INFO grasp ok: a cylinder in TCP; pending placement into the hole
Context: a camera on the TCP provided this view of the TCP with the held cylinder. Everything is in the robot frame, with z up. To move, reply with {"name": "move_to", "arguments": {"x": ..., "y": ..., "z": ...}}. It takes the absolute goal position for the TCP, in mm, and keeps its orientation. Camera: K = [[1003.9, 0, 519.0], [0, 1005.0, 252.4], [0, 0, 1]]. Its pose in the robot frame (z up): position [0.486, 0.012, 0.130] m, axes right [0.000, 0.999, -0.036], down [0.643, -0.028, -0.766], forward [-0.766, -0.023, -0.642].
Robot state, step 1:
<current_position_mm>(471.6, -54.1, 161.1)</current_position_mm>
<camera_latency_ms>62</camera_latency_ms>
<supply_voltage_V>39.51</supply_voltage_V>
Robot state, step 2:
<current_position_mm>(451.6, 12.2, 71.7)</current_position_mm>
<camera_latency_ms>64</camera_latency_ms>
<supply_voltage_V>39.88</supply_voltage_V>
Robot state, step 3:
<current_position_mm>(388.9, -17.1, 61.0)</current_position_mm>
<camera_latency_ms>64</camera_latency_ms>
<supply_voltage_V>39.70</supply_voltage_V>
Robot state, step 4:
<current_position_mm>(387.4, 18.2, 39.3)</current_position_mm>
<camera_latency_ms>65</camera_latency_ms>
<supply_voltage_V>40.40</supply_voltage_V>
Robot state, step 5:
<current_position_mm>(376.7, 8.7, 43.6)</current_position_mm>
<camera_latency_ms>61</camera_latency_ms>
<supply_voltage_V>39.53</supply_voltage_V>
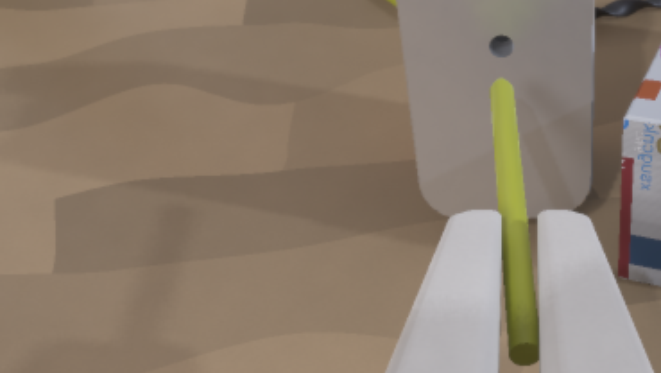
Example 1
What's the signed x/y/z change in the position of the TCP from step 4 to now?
(-10.7, -9.5, 4.3)
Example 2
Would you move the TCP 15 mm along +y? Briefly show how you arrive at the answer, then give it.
Now at (376.7, 8.7, 43.6)
Move by (0.0, 15.0, 0.0)
x: 376.7 + 0.0 = 376.7
y: 8.7 + 15.0 = 23.7
z: 43.6 + 0.0 = 43.6
Answer: {"name": "move_to", "arguments": {"x": 376.7, "y": 23.7, "z": 43.6}}
